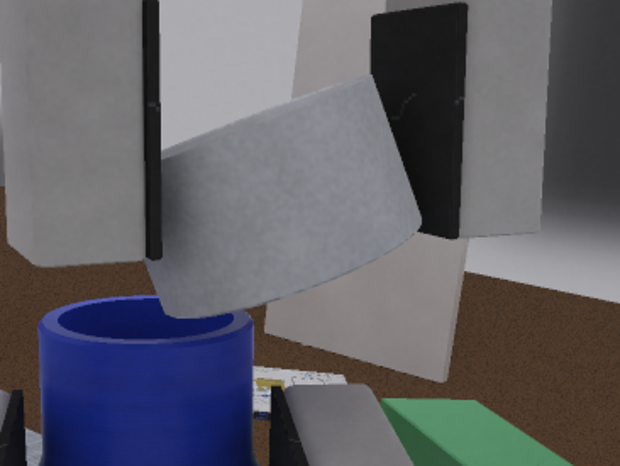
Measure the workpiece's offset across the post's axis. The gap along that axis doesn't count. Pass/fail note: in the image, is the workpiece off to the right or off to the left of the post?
Off to the right
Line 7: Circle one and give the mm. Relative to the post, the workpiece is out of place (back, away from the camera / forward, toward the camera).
Forward, toward the camera, 5 mm
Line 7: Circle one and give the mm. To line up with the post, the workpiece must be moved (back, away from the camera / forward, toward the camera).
Back, away from the camera, 5 mm
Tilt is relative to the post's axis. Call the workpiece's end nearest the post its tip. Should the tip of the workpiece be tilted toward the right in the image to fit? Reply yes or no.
no
